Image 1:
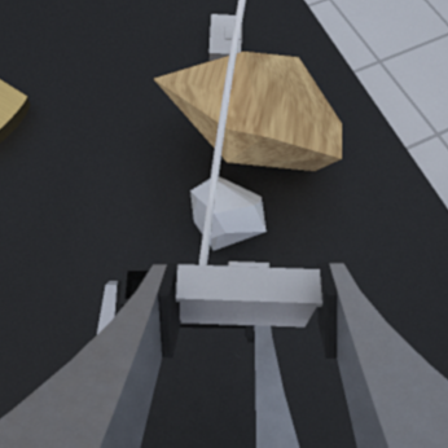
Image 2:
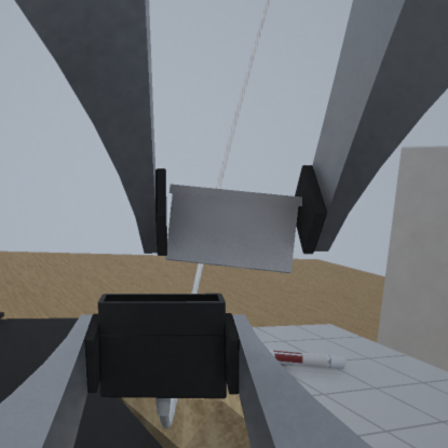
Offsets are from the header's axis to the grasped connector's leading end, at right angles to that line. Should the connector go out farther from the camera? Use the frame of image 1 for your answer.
Yes
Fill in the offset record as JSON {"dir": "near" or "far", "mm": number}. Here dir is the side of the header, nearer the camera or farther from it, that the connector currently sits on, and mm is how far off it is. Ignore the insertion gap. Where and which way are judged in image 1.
{"dir": "near", "mm": 13}
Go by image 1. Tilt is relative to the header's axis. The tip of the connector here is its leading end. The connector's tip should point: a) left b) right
b
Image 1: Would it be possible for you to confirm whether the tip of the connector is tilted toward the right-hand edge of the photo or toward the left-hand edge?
It is tilted toward the left-hand edge.
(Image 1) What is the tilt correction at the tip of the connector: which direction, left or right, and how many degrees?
Right, 7°
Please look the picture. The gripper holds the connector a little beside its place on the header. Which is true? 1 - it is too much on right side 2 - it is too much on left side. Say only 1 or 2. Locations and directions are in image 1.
1
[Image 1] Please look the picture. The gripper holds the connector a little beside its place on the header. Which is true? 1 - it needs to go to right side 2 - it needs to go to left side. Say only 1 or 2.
2
